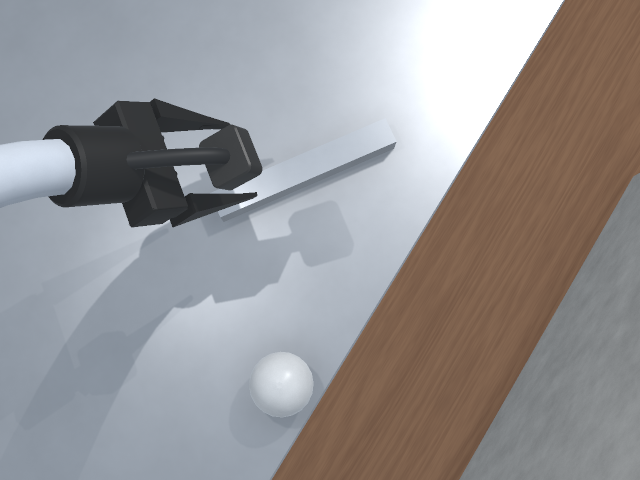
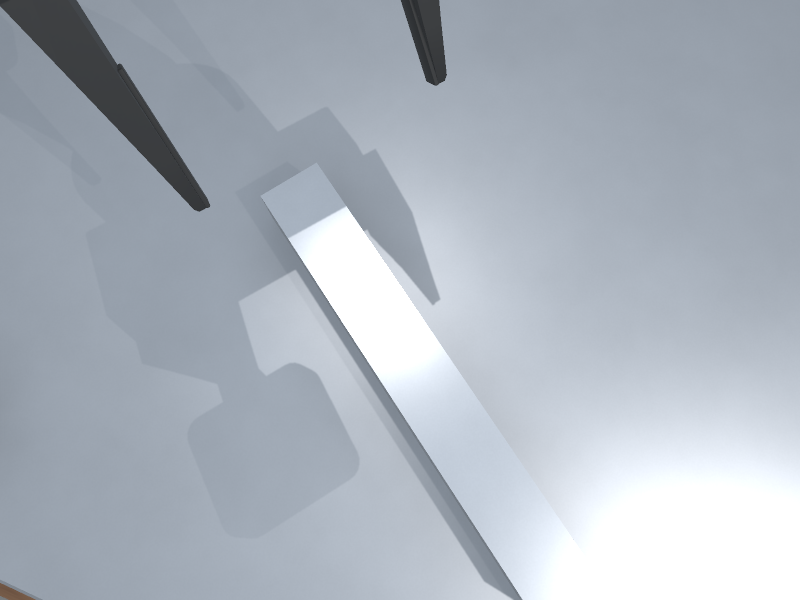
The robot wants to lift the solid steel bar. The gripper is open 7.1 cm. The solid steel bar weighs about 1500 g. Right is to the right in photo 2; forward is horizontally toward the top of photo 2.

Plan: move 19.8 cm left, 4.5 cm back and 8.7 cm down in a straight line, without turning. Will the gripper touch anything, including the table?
Yes
